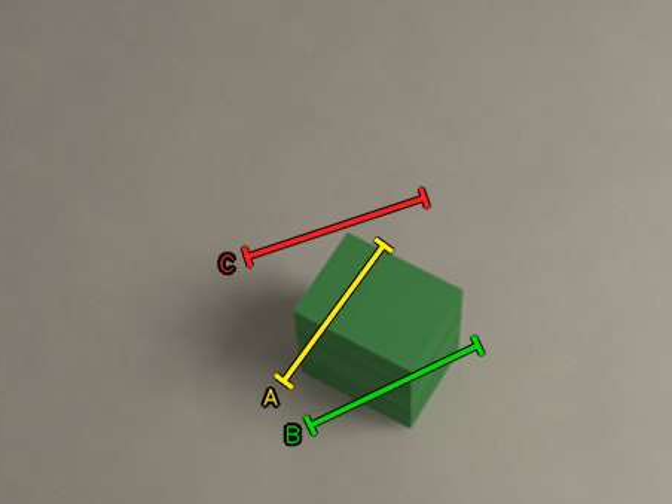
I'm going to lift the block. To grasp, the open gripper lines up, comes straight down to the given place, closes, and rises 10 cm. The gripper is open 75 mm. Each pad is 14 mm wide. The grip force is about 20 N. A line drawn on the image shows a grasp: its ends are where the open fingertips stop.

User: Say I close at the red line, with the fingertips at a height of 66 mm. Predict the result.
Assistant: The fingers miss it, and close on air.
